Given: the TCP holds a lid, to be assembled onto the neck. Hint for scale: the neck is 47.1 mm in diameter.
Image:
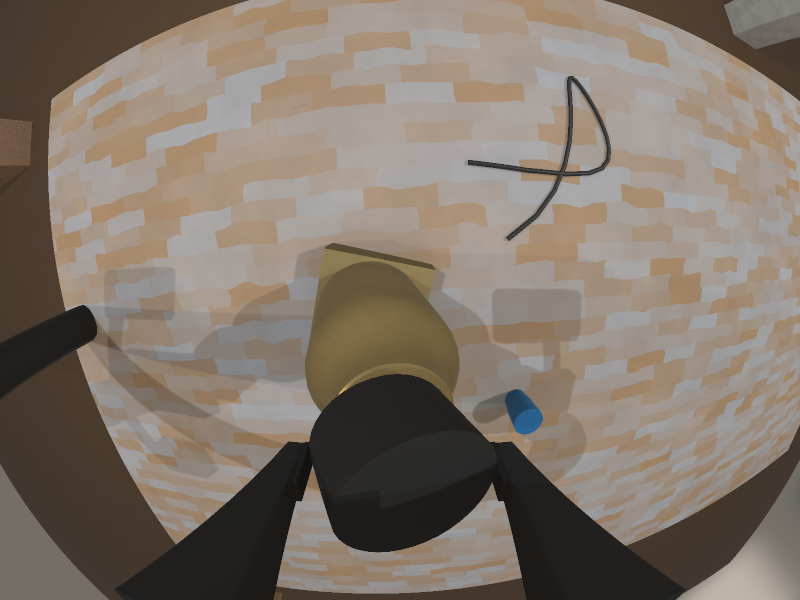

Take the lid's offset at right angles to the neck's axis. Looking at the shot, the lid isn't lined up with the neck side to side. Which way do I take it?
Right

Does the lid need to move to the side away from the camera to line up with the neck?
Yes

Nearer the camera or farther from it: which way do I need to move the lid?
Farther from it.

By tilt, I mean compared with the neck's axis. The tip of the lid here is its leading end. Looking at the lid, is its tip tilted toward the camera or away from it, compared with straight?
toward

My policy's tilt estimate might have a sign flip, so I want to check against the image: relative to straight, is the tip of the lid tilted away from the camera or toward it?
The tip is tilted toward the camera.

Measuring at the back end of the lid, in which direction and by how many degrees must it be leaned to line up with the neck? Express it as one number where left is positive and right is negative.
+13°

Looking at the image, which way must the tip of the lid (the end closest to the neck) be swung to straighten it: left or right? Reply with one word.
right

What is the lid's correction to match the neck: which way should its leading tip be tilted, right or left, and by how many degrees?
Right, 13 degrees
